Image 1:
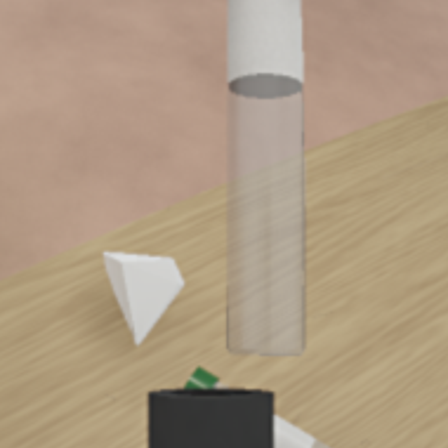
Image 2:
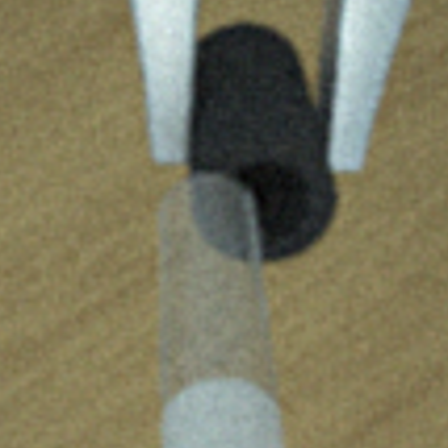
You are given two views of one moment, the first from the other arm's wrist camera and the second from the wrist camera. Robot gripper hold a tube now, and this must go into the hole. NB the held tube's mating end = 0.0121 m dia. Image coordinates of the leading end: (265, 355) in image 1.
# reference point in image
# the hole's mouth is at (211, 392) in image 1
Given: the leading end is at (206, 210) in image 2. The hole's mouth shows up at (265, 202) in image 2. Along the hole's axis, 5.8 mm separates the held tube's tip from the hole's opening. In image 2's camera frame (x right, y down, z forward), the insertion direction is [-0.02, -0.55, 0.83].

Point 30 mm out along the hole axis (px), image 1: (210, 199)
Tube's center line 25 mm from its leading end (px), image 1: (266, 193)
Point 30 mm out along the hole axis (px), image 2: (287, 332)
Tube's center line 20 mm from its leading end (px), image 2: (212, 298)
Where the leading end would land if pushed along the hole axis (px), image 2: (204, 188)
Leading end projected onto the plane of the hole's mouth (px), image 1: (265, 393)
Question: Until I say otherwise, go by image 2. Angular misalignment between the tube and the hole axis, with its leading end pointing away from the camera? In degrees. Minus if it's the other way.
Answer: -1
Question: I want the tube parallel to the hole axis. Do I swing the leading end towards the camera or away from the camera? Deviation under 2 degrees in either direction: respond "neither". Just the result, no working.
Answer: neither
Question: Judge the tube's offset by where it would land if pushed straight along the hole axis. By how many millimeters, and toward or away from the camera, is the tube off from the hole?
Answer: 4 mm toward the camera.
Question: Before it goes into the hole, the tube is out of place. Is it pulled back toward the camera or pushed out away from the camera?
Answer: Pulled back
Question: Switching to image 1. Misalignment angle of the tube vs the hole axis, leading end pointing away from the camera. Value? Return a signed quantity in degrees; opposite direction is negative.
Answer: -1
